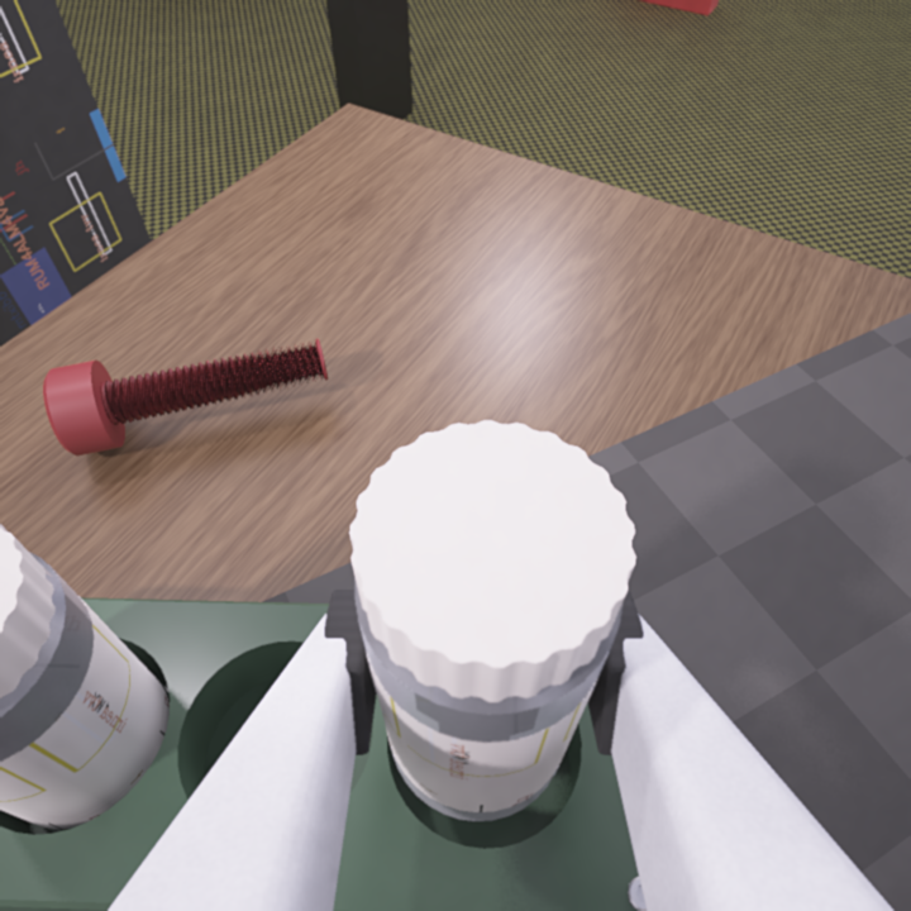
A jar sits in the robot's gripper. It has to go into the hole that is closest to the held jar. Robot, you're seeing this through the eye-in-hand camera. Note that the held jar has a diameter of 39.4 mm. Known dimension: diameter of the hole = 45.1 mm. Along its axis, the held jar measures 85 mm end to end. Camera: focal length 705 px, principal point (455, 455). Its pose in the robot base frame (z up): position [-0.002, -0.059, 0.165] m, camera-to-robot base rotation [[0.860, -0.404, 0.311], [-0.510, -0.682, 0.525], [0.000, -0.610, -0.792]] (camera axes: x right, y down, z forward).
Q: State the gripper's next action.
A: It's lined up and straight, so guide it straight in.
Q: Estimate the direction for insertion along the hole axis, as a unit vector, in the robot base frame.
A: [0.00, 0.00, -1.00]
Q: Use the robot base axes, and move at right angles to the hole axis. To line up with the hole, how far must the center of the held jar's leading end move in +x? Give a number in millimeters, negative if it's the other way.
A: 1.0
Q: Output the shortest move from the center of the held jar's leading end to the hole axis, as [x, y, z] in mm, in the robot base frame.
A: [1.0, -2.0, 0.0]
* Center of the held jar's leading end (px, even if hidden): (476, 727)
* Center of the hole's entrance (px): (484, 738)
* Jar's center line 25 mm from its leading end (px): (479, 689)
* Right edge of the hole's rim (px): (581, 750)
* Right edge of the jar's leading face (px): (554, 736)
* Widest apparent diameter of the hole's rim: 203 px
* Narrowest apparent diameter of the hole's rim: 193 px
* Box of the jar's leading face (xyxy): [399, 653, 554, 812]
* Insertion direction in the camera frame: [0.00, 0.61, 0.79]
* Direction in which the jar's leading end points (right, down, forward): [0.00, 0.61, 0.79]
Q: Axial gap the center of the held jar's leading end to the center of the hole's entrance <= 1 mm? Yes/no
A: No
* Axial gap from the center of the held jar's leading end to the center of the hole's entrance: 4.8 mm
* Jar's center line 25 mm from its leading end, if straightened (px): (479, 689)
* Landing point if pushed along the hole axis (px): (476, 733)
